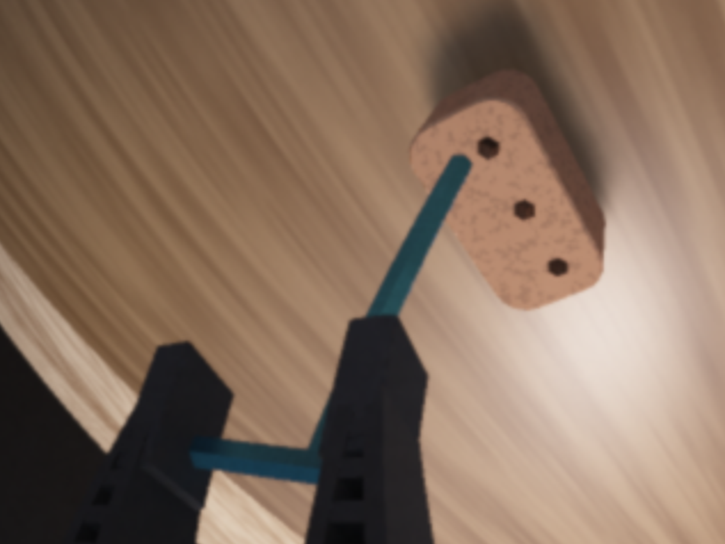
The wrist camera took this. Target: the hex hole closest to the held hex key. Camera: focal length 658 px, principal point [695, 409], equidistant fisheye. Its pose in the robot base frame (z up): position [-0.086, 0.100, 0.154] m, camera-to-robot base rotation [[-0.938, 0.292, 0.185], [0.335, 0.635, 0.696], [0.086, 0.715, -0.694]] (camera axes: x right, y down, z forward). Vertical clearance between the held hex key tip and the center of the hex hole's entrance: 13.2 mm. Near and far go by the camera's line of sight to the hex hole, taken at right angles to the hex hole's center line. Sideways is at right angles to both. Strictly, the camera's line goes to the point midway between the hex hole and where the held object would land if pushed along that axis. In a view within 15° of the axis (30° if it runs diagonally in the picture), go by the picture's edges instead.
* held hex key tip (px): [461, 163]
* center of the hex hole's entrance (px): [487, 147]
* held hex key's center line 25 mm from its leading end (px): [418, 242]
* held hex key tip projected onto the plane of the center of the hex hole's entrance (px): [474, 139]

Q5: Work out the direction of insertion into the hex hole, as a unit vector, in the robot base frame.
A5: [0.00, 0.00, -1.00]

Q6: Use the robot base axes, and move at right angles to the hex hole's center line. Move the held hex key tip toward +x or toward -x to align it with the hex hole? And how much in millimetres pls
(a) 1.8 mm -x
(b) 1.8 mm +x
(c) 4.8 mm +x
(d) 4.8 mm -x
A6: a

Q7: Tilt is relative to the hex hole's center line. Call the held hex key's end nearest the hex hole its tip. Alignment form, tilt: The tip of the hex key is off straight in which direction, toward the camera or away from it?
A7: The tip is off straight by 13° toward the camera.

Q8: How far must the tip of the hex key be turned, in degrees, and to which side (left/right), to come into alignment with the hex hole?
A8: 2 degrees, left

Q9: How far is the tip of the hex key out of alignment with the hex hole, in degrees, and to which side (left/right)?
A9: 2 degrees, right

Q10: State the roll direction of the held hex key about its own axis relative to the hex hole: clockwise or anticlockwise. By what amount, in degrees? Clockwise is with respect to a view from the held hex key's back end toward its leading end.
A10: 20° clockwise

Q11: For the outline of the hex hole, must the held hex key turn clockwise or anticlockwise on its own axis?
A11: anticlockwise

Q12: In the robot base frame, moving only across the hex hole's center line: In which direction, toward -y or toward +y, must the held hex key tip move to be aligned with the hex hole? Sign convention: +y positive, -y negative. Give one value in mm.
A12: 3.4
